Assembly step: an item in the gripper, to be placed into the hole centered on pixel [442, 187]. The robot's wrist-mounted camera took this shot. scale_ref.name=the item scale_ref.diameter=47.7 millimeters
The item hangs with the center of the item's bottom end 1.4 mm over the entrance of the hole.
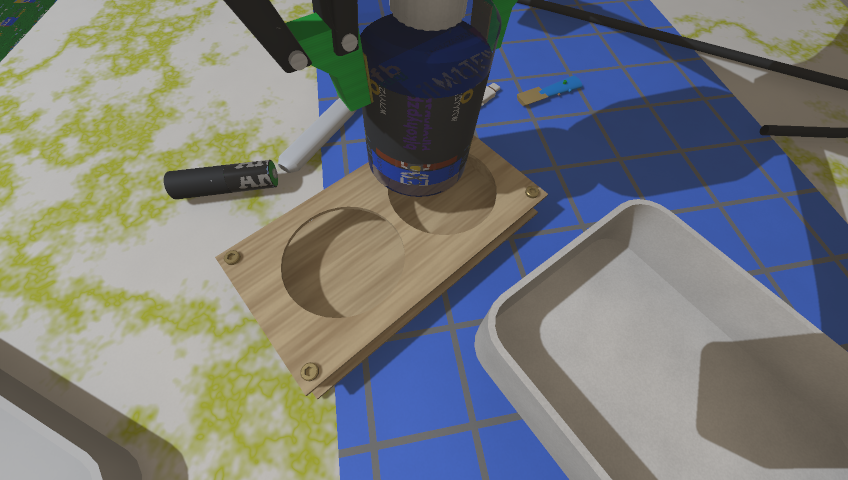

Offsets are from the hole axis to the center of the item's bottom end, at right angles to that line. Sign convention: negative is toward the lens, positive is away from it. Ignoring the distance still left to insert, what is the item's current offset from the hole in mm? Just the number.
15.6
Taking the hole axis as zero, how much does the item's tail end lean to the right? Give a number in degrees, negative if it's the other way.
+2.7
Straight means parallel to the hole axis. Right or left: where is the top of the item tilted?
right
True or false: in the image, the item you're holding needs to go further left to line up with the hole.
False
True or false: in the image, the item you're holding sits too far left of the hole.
True
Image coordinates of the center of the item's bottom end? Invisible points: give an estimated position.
(417, 159)
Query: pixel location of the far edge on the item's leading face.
(419, 126)
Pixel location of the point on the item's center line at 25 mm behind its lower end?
(419, 120)
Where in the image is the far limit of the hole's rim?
(443, 146)
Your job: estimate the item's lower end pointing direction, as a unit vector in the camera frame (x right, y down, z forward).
[-0.06, 0.46, 0.88]
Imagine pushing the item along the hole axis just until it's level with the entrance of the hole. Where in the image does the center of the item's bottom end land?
(417, 161)
